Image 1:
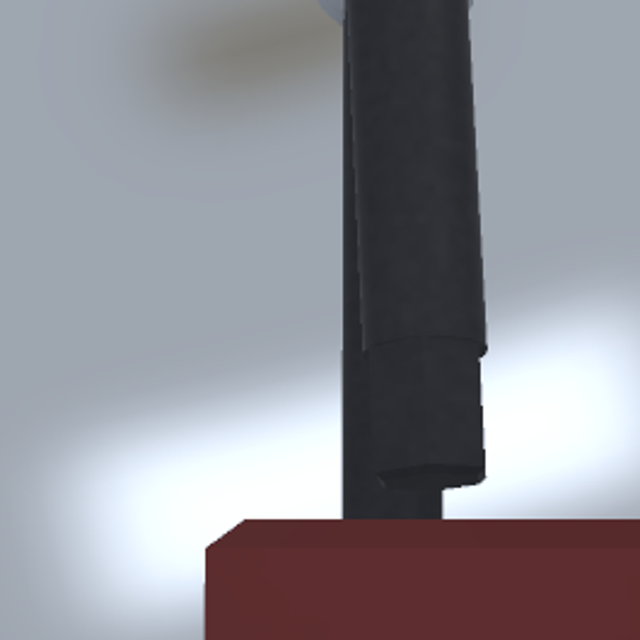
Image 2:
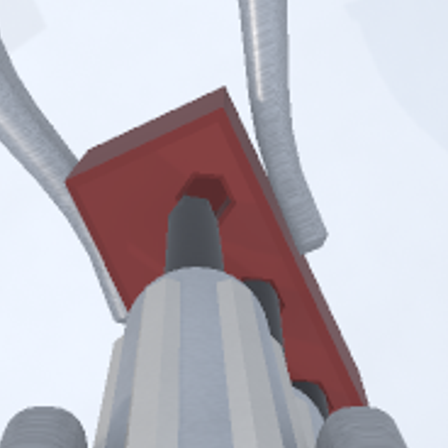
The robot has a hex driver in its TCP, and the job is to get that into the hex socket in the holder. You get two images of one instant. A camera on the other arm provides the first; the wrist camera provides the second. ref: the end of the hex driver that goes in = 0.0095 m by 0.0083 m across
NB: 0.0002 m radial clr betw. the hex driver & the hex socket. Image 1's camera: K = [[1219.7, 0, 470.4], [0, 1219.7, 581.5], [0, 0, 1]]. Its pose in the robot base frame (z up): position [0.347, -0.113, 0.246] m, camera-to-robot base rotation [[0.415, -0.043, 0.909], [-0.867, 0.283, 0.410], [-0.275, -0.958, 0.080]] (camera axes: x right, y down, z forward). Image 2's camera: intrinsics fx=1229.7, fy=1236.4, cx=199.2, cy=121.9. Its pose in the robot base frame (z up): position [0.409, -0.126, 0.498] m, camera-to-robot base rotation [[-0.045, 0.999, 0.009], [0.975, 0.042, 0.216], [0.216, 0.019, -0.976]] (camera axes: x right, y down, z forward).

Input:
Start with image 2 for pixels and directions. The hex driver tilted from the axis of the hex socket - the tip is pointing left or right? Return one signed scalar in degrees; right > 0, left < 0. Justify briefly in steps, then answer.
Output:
Tip at (192, 217)
50 mm back along its center line: (194, 278)
If it were straight, that would be at (181, 285)
The difference has a component of 13.4 px right
At about 6.41 px/mm, that's 13.4 / 6.41 = 2.1 mm
Its back end leans asin(2.1 / 50) = 2° that way, so its tip points left
Final answer: -2
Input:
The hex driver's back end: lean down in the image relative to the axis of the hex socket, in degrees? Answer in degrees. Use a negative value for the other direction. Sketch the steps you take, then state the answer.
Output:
Tip at (192, 217)
50 mm back along its center line: (194, 278)
If it were straight, that would be at (181, 285)
The difference has a component of 6.8 px up in the image
At about 6.28 px/mm, that's 6.8 / 6.28 = 1.1 mm
Its back end leans asin(1.1 / 50) = 1° that way, so its tip points down in the image
Final answer: -1
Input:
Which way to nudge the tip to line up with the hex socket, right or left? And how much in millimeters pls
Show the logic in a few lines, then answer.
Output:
Tip at (192, 217), hex socket at (205, 200)
Gap along the axis ≈ 4.9 mm
Pushed straight in, it lands at (193, 212)
Its miss has a component of 12.2 px left
Scale that way ≈ 4.99 px/mm
Offset = 12.2 / 4.99 = 2.4 mm
Final answer: Right, 2.4 mm
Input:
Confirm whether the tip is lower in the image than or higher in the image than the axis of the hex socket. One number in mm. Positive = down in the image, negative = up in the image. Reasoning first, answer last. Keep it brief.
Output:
Tip at (192, 217), hex socket at (205, 200)
Gap along the axis ≈ 4.9 mm
Pushed straight in, it lands at (193, 212)
Its miss has a component of 12.1 px down in the image
Scale that way ≈ 4.93 px/mm
Offset = 12.1 / 4.93 = 2.5 mm
Final answer: 2.5
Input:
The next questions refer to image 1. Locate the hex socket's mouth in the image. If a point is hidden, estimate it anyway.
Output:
(388, 545)
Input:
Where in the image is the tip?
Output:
(431, 482)
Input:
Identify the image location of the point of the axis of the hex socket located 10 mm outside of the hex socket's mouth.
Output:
(388, 413)
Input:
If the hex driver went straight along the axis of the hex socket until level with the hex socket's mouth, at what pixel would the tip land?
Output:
(432, 547)
